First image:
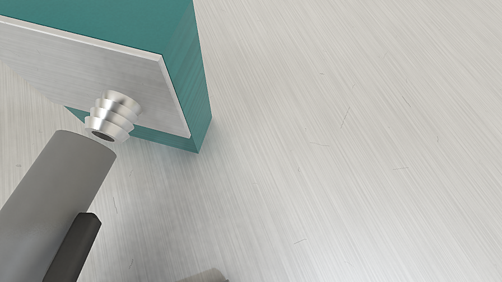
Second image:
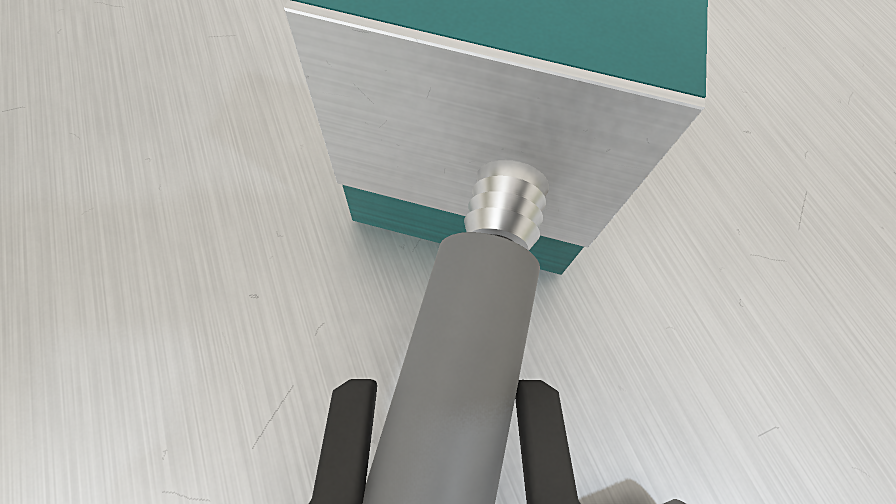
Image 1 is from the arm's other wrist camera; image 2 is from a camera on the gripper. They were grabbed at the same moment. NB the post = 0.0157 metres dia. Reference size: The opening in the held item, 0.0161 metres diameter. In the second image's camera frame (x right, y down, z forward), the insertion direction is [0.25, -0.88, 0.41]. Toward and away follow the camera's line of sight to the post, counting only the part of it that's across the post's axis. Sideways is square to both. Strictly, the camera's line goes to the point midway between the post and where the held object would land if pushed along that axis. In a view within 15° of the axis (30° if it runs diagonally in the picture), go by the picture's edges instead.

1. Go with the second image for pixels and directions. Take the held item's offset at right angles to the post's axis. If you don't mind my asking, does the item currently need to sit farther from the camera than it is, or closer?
farther
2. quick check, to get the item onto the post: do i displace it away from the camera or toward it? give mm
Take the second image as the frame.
away from the camera, 3.3 mm
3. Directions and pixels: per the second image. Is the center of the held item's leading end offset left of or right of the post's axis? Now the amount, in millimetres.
1.0 mm left
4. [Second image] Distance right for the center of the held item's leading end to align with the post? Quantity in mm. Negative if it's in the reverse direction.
1.0
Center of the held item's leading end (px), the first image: [87, 144]
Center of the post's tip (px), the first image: [103, 136]
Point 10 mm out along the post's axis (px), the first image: [88, 161]
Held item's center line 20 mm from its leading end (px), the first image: [52, 201]
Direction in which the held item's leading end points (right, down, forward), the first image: [0.26, -0.86, 0.43]
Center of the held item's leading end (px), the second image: [488, 258]
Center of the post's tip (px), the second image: [497, 244]
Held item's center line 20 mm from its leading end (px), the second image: [463, 360]
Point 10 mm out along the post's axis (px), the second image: [487, 289]
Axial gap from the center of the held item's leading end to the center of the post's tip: 5.1 mm
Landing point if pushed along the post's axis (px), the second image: [494, 235]
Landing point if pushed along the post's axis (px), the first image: [95, 131]
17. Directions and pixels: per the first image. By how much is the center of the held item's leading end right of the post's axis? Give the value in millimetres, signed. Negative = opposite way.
-2.8
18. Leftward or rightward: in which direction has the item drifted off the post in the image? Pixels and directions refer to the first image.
Leftward
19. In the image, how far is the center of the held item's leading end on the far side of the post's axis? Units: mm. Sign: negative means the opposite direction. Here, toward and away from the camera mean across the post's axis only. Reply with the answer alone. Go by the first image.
-2.0
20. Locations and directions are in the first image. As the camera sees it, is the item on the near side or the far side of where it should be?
the near side
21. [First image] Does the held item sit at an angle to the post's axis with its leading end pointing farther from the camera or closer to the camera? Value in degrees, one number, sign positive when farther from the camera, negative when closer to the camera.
1
